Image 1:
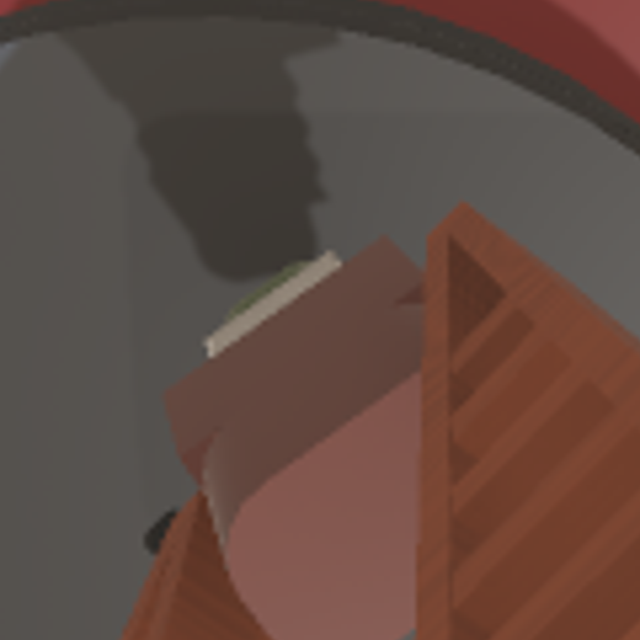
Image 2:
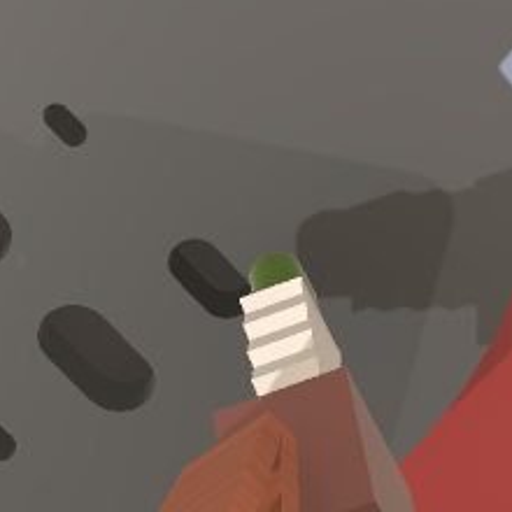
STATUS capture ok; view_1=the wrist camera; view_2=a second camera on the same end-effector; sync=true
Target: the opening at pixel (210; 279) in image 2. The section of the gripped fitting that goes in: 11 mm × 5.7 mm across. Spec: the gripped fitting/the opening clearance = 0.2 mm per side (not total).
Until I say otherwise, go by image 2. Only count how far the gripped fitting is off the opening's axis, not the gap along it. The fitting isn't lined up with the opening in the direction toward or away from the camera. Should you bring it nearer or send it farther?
Farther
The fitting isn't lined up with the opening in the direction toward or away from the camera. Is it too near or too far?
Too near
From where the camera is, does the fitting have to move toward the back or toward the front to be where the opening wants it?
back
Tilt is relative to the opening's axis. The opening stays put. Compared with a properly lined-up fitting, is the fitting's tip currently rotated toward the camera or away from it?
The tip is rotated 14° toward the camera.
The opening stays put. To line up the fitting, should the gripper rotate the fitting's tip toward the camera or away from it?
Rotate the tip 14° away from the camera.
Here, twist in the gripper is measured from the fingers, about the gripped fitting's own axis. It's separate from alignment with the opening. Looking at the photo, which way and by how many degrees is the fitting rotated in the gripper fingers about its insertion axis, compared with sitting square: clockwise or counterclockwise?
clockwise, 19°
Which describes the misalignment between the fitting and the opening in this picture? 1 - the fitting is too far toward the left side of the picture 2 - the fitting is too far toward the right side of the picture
2
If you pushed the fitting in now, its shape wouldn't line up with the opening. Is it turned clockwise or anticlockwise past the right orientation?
It's turned clockwise past it.
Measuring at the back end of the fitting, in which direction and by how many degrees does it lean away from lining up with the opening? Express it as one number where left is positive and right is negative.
-10°
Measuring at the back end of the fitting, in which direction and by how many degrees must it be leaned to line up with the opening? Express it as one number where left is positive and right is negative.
+10°
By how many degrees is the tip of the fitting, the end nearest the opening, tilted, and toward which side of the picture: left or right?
10° to the left
